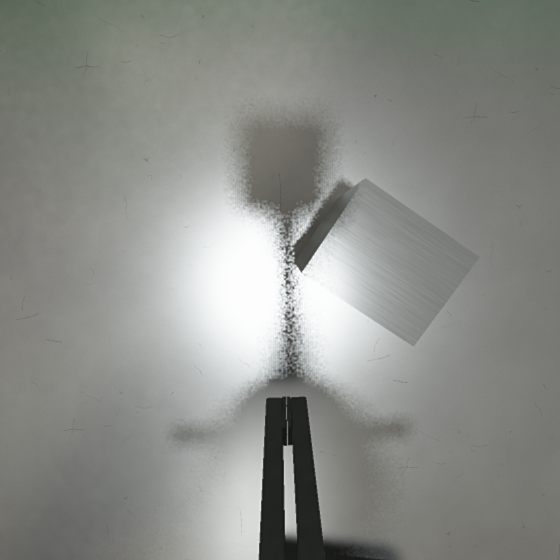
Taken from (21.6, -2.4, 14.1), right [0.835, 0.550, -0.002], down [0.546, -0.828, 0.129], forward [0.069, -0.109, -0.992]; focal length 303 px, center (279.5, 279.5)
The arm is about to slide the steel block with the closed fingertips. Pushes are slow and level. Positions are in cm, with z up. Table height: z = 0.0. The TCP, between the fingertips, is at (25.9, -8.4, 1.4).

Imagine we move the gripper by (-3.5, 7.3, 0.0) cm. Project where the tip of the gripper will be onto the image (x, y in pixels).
(313, 223)

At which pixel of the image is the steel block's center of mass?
(368, 260)

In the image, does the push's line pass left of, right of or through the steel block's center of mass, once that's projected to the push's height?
Left of it

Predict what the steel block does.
It slides, and turns clockwise by about 45° (seen from above).
